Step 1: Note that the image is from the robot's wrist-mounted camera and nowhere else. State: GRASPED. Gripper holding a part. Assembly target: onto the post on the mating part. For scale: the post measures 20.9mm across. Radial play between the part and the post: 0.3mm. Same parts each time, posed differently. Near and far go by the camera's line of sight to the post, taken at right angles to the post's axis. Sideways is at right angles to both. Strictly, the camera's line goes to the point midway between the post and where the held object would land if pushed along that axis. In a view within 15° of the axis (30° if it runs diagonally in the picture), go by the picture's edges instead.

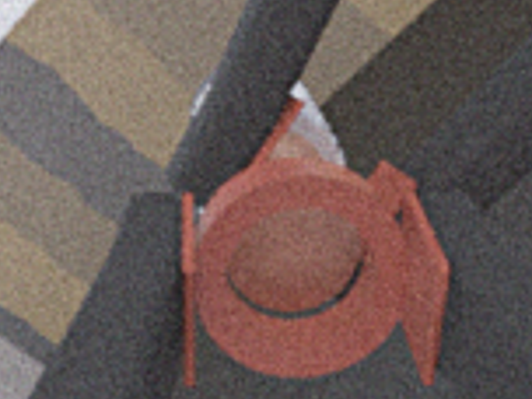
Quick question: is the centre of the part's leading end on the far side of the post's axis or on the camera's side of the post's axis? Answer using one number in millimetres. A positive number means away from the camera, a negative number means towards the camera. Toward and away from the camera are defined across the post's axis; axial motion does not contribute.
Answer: 0.0

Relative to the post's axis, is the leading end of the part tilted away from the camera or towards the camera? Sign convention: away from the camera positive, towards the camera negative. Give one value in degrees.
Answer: 0.0

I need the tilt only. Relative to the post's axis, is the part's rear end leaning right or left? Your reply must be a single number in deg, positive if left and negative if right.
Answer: 0.0
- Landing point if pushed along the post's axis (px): [291, 248]

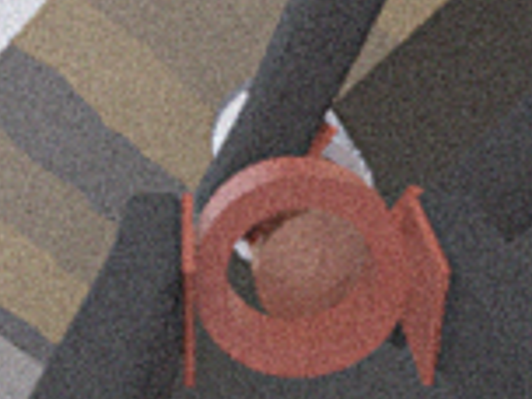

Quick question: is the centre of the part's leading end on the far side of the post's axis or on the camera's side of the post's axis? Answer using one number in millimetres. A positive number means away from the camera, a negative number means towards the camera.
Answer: -4.9

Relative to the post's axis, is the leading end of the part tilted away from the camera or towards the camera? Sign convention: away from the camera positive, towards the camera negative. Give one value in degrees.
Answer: 0.0

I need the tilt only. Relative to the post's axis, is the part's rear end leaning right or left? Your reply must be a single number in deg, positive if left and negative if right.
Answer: 0.2
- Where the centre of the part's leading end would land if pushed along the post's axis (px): [293, 254]

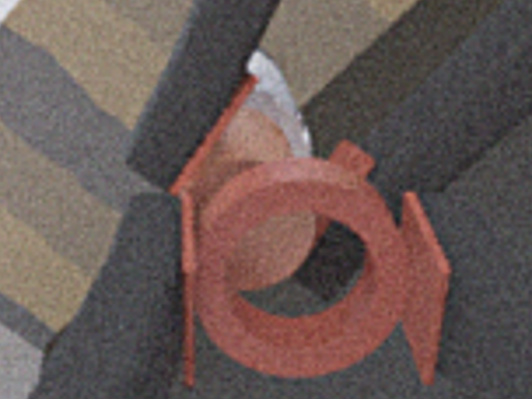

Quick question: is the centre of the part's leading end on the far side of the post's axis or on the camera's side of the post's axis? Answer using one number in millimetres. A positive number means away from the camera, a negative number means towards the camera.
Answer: 5.5

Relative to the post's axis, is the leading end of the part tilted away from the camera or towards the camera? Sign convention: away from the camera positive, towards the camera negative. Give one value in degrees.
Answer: -1.7

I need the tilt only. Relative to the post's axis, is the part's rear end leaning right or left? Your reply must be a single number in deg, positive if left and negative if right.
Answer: 1.9
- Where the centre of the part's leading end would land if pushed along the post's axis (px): [293, 250]
